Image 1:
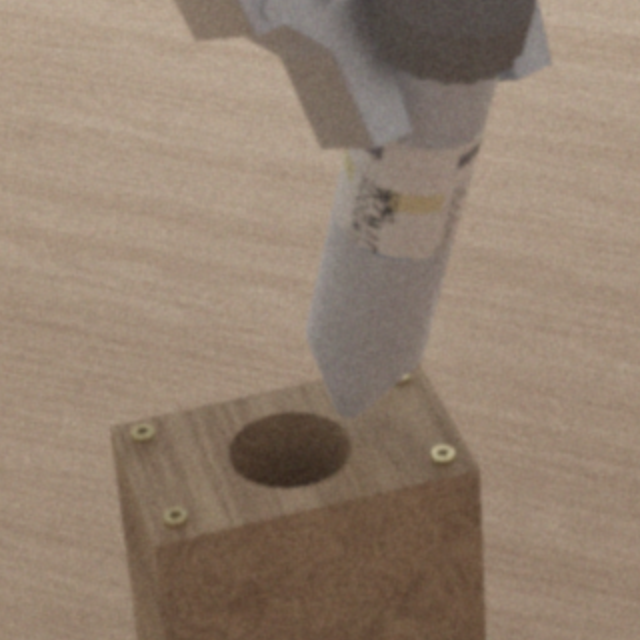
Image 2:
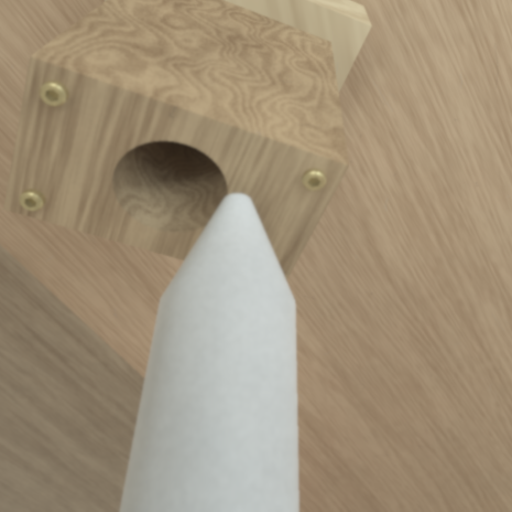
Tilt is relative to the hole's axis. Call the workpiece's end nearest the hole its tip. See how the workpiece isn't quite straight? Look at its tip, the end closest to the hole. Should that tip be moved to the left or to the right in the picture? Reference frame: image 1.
Right
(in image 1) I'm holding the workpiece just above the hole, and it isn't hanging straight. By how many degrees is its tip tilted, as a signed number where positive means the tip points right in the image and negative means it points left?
-11°
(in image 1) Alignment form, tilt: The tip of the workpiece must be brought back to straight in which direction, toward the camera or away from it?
The tip must be brought back 13° toward the camera.
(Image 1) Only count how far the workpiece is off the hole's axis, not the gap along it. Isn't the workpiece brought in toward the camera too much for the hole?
No
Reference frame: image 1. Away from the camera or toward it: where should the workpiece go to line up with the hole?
Toward it
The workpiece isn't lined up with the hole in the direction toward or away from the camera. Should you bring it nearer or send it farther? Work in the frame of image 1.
Nearer
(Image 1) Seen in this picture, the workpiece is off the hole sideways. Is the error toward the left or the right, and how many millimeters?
Toward the right, 12 mm
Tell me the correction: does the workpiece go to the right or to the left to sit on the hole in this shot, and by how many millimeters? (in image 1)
To the left, 12 millimeters
